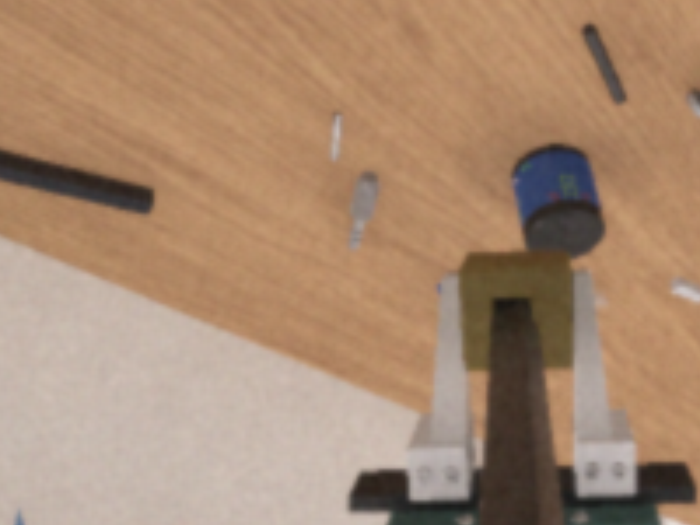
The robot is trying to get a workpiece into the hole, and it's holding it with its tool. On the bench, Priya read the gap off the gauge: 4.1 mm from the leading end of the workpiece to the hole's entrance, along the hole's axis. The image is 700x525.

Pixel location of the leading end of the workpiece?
(515, 325)
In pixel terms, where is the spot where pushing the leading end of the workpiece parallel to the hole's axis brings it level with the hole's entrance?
(515, 321)
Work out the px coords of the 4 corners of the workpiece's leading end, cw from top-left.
(489, 318), (522, 300), (540, 331), (508, 349)
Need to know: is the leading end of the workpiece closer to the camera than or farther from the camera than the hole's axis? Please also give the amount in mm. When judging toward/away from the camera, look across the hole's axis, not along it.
farther, 1.3 mm
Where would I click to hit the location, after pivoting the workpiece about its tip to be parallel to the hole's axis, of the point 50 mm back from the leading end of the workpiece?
(508, 390)
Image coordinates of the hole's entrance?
(511, 316)
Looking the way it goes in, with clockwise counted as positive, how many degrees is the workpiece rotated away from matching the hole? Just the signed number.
-28
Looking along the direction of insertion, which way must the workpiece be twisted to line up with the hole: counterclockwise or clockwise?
clockwise
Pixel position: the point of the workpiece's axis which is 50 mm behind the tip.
(517, 393)
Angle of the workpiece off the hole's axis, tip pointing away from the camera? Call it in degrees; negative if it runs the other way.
-1
